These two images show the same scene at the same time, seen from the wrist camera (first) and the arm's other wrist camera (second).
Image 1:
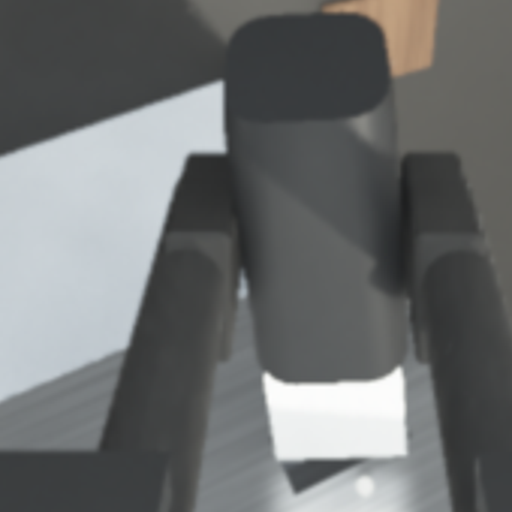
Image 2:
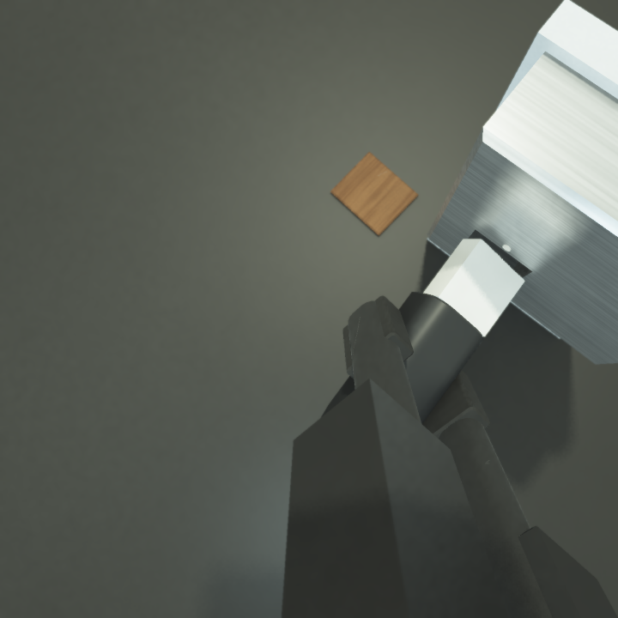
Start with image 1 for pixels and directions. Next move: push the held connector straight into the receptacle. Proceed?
Not yet. Swing the held connector's rear end 2° right, pivoting on its tip. Roll it 25° counterclockwise, as seen from its rear end. Move the held connector 1.1 mm left. Then slide it straight in.

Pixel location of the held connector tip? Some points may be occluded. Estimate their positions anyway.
[340, 407]

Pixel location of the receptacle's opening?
[332, 419]

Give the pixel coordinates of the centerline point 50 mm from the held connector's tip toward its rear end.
[312, 126]

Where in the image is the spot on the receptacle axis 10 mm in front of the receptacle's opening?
[330, 369]

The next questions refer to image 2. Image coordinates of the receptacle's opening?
[496, 256]

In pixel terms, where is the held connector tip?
[488, 258]

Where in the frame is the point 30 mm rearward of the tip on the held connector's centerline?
[417, 354]

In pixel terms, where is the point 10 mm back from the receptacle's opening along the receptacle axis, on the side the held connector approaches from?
[471, 287]

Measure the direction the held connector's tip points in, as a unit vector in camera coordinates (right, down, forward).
[0.60, -0.80, 0.05]

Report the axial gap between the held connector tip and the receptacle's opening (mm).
1.6 mm

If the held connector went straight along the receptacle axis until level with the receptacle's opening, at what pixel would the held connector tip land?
[492, 253]

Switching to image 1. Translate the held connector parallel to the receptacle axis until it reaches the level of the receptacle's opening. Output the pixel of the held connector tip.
[340, 415]

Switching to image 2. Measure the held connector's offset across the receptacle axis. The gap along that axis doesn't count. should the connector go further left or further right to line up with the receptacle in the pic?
further right

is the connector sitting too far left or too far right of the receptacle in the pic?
too far left
